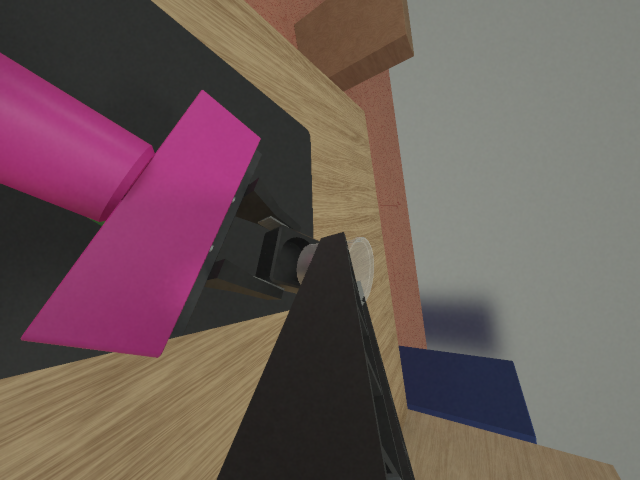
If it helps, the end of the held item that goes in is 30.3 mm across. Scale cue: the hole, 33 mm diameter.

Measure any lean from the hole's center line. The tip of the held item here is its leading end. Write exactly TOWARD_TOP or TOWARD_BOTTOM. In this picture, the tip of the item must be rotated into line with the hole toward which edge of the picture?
TOWARD_BOTTOM
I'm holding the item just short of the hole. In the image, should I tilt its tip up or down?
Down
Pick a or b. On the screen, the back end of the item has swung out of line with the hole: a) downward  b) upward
a
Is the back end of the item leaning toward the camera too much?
No
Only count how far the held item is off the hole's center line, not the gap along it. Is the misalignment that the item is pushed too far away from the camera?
No
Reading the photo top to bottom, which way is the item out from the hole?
Toward the bottom
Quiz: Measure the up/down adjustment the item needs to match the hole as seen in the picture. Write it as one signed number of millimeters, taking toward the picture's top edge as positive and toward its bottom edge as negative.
+6.9 mm
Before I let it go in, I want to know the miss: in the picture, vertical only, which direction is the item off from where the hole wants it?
Down
